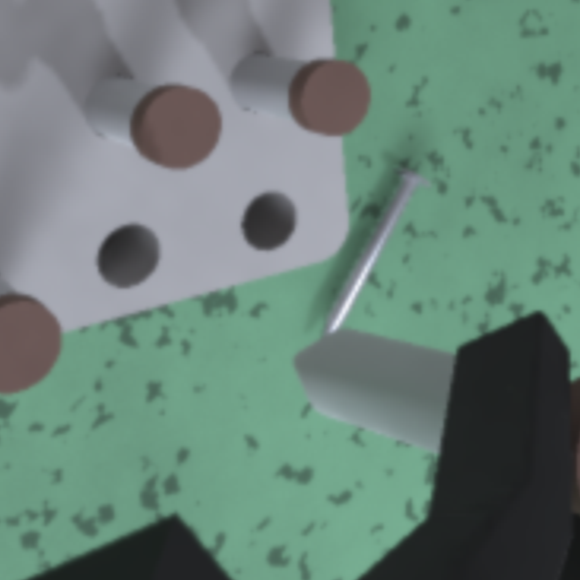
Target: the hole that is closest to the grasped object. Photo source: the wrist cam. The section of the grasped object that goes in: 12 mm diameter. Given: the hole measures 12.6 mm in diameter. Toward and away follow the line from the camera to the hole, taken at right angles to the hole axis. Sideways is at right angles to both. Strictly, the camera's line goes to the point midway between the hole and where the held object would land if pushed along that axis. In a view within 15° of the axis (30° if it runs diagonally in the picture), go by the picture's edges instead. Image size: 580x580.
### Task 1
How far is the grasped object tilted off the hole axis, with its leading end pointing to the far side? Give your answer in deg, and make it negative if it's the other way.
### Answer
-2
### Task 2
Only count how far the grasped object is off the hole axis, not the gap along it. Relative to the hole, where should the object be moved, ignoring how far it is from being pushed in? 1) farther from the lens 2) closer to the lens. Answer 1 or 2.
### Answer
2
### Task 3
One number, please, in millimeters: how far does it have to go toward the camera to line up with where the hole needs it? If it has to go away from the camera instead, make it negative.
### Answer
+1.5 mm
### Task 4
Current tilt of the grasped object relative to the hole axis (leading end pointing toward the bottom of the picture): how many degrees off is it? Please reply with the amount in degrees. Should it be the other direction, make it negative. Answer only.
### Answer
8
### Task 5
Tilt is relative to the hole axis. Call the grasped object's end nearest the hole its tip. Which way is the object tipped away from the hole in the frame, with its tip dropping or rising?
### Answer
dropping
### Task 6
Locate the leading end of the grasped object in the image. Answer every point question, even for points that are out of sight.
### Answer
(301, 360)
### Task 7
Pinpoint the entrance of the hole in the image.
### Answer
(129, 255)
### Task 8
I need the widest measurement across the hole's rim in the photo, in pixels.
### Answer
69 px
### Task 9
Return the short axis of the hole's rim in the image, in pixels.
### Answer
58 px
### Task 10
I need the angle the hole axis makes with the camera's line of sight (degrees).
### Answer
22°
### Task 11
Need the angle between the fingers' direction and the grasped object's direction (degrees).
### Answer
50°
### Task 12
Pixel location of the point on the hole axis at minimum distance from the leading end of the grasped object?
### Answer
(293, 357)
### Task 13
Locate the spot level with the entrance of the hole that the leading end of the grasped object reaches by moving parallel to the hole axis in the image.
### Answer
(135, 258)
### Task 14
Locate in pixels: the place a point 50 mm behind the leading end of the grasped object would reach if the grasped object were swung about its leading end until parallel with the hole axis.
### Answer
(483, 473)
